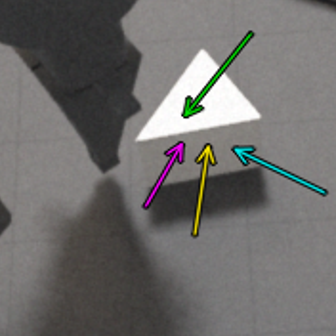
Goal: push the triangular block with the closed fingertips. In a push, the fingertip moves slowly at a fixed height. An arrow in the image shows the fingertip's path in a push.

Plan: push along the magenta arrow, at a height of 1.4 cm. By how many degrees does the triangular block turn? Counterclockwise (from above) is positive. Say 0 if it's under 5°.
-46
